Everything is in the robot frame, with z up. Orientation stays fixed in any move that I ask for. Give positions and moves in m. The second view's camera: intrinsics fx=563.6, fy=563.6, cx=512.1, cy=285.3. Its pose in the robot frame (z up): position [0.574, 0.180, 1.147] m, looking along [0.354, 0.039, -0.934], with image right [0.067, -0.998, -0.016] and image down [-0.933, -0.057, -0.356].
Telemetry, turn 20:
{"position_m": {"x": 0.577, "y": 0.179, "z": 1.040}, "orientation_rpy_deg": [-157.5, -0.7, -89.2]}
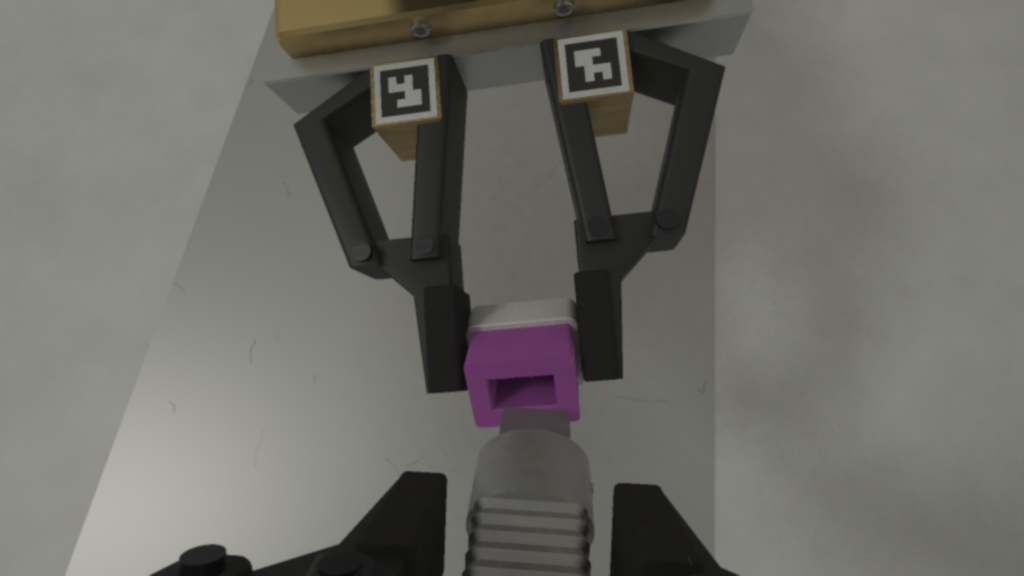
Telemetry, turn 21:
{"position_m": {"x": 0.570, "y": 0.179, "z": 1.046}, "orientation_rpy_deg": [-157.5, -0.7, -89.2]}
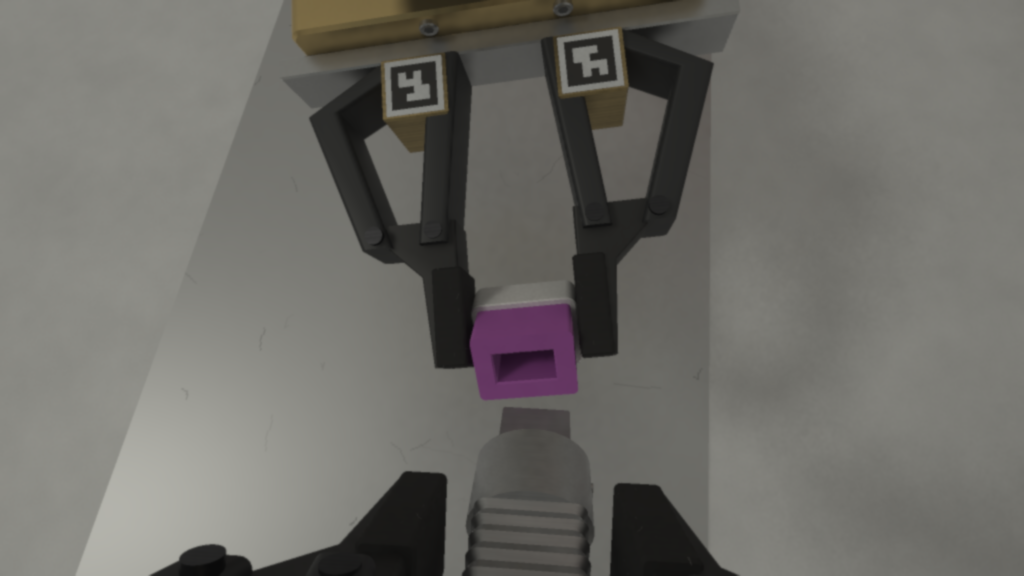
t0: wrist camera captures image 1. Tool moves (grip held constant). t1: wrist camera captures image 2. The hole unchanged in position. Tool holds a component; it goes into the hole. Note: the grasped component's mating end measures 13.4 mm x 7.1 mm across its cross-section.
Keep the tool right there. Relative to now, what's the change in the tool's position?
{"x": 0.000, "y": 0.000, "z": 0.000}

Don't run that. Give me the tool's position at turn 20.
{"x": 0.577, "y": 0.179, "z": 1.040}
